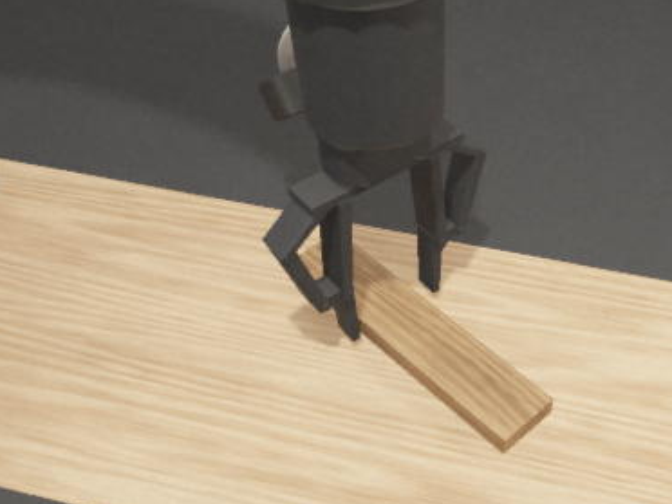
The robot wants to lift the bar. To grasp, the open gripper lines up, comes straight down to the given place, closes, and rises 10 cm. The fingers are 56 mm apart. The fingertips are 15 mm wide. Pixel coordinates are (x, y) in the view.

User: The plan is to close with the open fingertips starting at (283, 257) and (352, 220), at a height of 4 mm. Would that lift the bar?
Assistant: No
